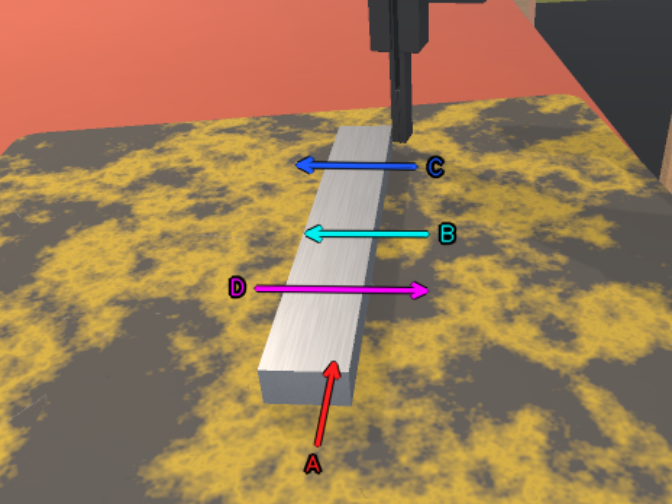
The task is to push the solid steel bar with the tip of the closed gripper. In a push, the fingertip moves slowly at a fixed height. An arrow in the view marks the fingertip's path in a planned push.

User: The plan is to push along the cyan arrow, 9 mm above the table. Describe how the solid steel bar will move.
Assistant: It slides, and turns clockwise by about 10° (seen from above).
